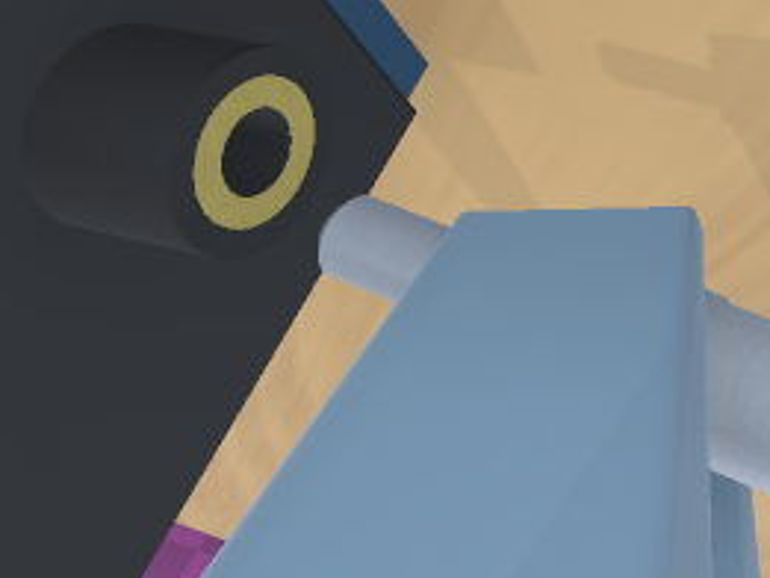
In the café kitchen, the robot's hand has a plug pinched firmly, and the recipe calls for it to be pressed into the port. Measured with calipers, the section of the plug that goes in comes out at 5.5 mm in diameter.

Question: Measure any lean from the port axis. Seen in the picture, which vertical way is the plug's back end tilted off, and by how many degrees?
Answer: Down, 8°
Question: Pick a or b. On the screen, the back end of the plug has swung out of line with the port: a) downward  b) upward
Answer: a
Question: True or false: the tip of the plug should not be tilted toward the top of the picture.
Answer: True
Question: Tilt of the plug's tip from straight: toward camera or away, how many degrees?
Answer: Toward, 3°
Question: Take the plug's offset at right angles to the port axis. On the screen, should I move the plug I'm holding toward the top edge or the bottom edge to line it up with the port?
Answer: top
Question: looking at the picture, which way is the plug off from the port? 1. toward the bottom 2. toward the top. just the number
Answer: 1
